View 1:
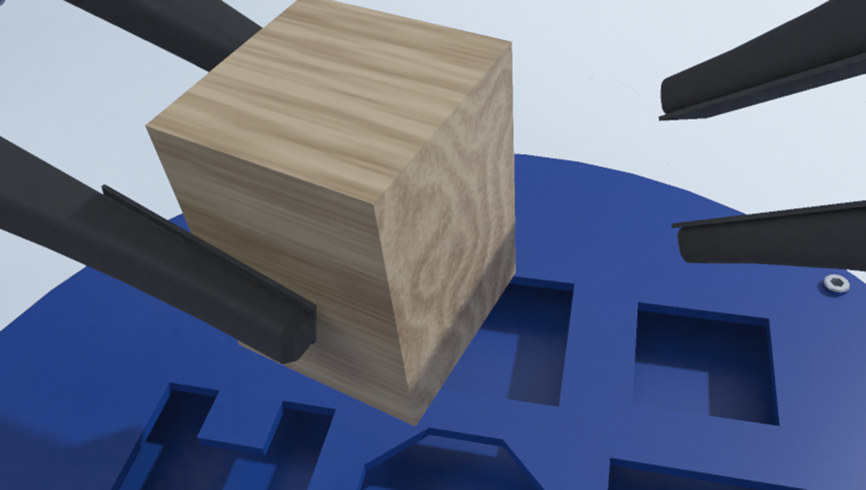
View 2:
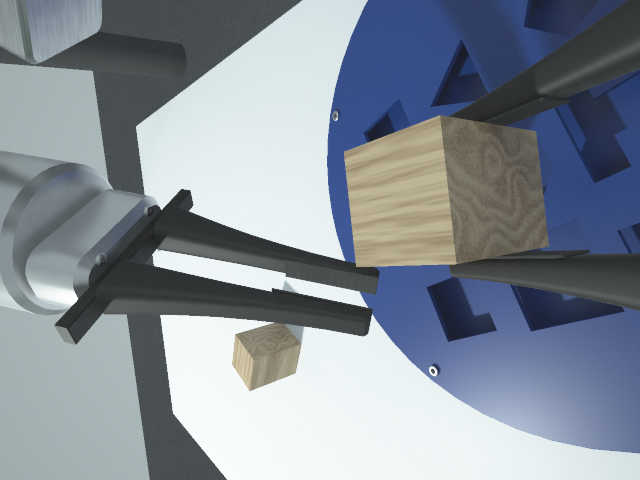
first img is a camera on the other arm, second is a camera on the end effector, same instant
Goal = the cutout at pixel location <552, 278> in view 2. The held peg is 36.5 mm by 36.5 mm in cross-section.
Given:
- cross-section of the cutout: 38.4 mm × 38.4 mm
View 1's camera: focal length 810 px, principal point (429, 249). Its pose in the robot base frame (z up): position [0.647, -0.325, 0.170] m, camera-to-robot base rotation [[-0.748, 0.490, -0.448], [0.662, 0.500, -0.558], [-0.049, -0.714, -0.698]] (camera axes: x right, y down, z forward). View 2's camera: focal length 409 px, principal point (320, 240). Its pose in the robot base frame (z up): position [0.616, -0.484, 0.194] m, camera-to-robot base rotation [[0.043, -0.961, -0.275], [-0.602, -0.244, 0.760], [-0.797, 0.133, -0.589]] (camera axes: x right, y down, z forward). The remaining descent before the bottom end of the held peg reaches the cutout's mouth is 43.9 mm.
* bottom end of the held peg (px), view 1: (380, 307)
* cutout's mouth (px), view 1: (488, 330)
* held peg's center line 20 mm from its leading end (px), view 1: (364, 230)
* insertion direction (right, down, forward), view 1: [0.05, 0.71, 0.70]
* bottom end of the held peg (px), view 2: (488, 197)
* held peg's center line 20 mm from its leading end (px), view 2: (454, 198)
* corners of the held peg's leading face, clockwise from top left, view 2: (439, 158), (536, 131), (549, 246), (450, 252)
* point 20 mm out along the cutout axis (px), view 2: (529, 288)
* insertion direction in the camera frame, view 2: [0.80, -0.13, 0.59]
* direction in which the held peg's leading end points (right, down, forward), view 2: [0.80, -0.08, 0.60]
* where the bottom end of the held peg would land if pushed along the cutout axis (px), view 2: (547, 190)
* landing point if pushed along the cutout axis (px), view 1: (398, 441)
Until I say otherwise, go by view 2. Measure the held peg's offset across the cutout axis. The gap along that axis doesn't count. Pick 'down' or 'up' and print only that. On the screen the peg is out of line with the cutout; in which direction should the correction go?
down
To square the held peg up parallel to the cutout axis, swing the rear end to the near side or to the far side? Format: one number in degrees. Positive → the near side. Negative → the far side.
-1
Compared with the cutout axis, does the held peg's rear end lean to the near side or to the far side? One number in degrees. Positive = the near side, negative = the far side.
1
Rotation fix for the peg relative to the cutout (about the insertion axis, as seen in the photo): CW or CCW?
CCW
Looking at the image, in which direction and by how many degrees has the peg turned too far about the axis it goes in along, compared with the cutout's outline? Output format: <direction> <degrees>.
clockwise 18
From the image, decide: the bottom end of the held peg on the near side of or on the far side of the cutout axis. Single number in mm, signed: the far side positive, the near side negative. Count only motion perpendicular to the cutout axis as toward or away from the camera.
-9.9
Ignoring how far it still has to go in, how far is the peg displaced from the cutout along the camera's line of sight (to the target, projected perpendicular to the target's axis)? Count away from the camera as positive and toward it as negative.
-9.9 mm
